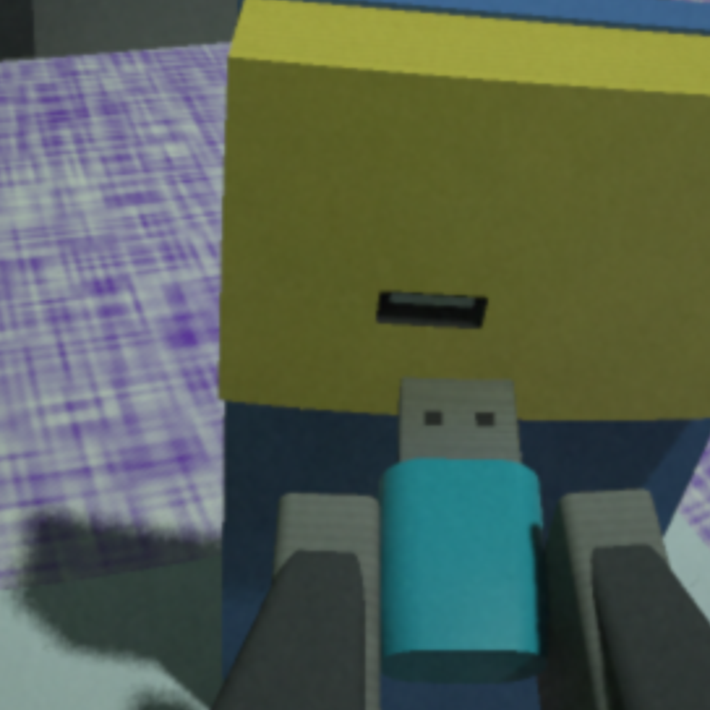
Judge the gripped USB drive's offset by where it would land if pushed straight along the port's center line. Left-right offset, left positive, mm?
-1.8 mm
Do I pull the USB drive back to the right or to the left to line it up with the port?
left
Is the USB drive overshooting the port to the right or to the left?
right
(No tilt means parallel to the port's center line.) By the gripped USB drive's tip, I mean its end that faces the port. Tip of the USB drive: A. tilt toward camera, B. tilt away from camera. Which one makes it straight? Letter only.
B
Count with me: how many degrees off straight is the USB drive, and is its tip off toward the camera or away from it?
5.0 degrees, toward the camera.
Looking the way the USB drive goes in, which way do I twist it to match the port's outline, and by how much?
Clockwise, 3.5°
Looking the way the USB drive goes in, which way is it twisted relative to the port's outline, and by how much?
Counterclockwise, 3.5°
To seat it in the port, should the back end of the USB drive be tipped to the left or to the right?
right
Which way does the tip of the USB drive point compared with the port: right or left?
Right
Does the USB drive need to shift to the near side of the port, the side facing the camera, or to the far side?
near
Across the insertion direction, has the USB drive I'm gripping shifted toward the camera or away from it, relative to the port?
It has shifted away from the camera.
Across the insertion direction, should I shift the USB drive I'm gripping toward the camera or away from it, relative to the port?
I should shift it toward the camera.
